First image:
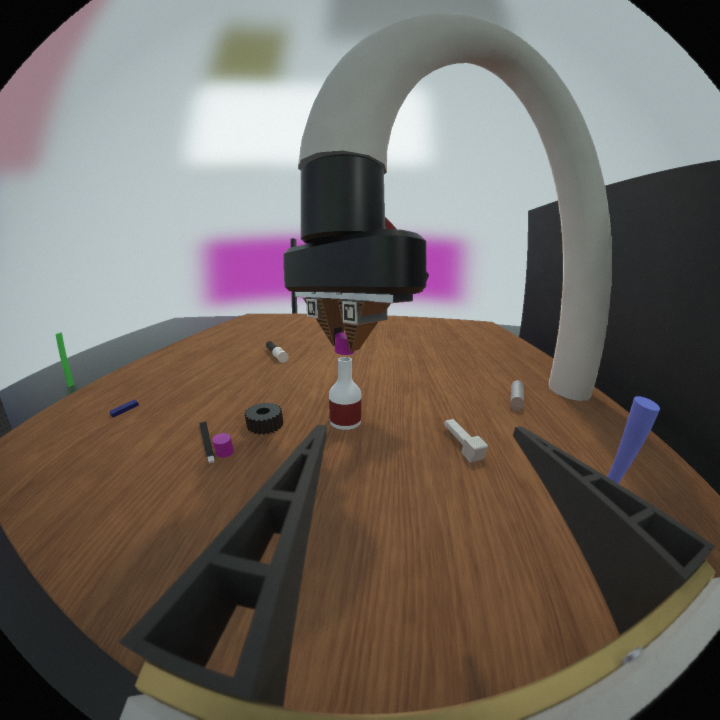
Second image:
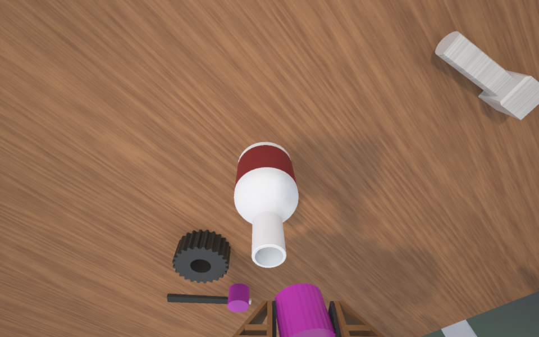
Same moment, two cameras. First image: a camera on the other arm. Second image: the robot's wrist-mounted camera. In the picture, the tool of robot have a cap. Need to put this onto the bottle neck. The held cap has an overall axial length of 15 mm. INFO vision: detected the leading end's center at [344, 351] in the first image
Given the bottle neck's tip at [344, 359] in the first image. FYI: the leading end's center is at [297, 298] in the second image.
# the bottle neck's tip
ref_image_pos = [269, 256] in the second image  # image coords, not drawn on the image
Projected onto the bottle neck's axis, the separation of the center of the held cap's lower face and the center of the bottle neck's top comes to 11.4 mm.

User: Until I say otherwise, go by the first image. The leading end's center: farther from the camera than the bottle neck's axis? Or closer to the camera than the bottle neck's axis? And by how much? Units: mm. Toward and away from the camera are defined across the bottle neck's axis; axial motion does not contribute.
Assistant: 12.7 mm closer

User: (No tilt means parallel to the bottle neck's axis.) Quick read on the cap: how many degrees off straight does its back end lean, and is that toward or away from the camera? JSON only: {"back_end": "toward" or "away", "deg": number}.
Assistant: {"back_end": "toward", "deg": 5}

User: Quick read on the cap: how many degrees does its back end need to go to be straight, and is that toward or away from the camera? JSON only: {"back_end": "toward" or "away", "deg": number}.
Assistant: {"back_end": "away", "deg": 5}
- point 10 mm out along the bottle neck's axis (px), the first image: [344, 348]
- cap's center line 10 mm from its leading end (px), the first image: [345, 340]
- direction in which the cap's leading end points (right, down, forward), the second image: [-0.13, -0.53, 0.84]
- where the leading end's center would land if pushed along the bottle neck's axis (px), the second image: [293, 270]
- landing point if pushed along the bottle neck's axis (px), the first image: [344, 363]

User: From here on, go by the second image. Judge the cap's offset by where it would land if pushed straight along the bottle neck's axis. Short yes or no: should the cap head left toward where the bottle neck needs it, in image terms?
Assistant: Yes
